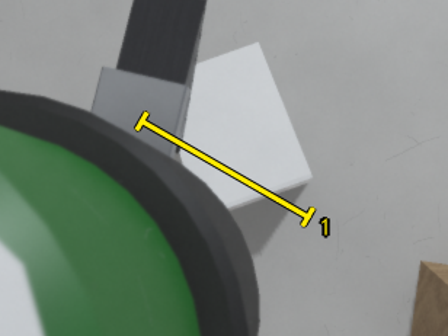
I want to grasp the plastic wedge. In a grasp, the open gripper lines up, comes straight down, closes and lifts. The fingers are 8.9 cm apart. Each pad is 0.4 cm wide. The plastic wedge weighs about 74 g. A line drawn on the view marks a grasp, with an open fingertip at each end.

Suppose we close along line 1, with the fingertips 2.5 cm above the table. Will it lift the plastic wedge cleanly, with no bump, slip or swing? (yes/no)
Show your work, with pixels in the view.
Open fingertips: (141, 121) and (307, 216)
Way in: clear.
The fingers overlap it by 1.3 cm from their tips.
They meet a corner or a slope.
That's too steep for friction to hold.
Answer: no
